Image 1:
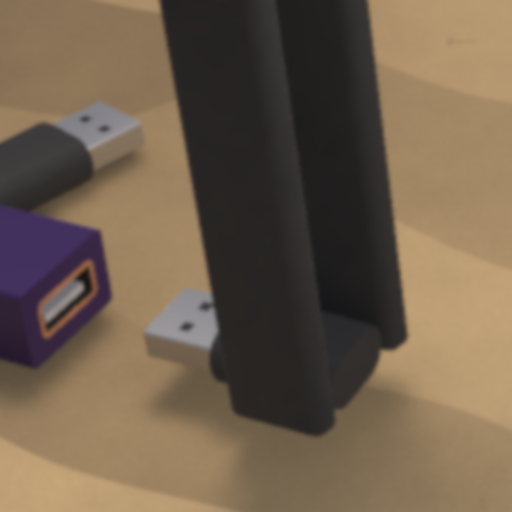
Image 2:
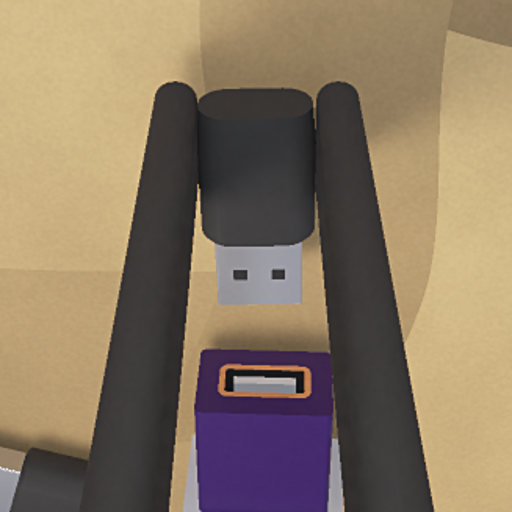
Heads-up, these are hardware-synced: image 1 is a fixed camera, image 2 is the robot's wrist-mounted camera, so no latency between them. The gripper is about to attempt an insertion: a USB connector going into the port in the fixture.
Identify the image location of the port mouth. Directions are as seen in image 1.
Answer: [67, 298]

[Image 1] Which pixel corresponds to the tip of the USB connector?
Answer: [165, 321]

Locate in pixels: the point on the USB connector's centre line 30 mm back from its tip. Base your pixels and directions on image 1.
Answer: [344, 364]

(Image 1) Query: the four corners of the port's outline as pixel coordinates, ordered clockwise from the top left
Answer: [41, 307], [88, 264], [93, 290], [46, 333]

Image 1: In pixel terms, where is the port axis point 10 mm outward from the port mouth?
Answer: [122, 313]

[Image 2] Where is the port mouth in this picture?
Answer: [264, 381]

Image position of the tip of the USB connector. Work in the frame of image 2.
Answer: [260, 295]

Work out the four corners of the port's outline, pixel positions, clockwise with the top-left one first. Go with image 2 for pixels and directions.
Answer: [225, 368], [304, 370], [304, 393], [223, 391]

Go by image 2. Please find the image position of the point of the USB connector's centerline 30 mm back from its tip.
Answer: [255, 117]

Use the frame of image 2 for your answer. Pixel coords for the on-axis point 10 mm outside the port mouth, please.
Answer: [265, 332]

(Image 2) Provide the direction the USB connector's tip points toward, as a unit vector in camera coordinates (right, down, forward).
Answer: [0.02, 0.86, 0.51]

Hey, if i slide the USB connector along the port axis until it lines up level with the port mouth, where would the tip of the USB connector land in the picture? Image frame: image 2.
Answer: [259, 380]

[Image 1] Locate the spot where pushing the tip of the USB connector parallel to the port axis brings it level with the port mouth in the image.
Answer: [70, 296]
